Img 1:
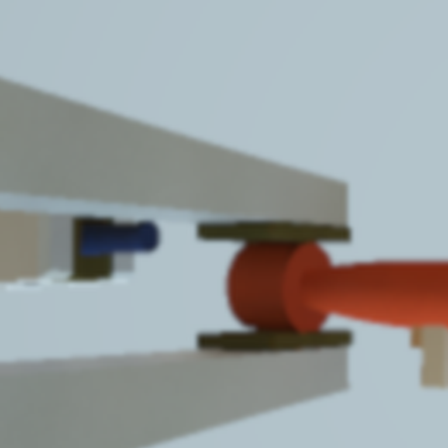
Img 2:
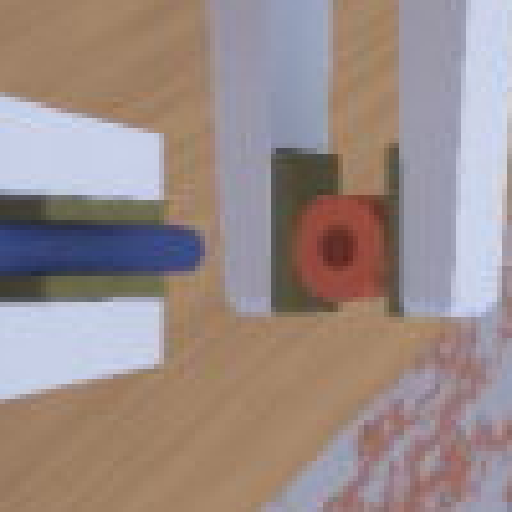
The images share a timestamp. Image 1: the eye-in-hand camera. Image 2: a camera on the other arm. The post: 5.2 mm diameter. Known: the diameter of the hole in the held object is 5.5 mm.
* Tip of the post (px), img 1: (150, 236)
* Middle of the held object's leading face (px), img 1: (252, 284)
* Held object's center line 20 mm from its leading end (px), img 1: (359, 291)
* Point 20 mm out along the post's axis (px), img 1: (241, 232)
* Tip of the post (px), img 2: (185, 249)
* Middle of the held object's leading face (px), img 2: (337, 247)
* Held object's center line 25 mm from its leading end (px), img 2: (429, 245)
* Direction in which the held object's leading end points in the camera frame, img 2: [-0.38, 0.02, -0.93]
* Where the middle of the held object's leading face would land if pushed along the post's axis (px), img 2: (245, 246)
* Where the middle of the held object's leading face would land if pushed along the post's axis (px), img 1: (148, 285)
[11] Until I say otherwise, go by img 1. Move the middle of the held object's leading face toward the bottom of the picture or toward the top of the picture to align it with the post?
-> Up
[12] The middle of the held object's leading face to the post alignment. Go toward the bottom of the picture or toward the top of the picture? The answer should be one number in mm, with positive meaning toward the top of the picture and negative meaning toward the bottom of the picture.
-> 8
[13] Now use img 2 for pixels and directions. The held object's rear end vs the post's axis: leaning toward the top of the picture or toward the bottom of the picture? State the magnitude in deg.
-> Up, 1 degree
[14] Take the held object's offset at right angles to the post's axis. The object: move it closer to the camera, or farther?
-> Farther
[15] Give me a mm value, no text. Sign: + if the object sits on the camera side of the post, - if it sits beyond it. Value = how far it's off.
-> 8
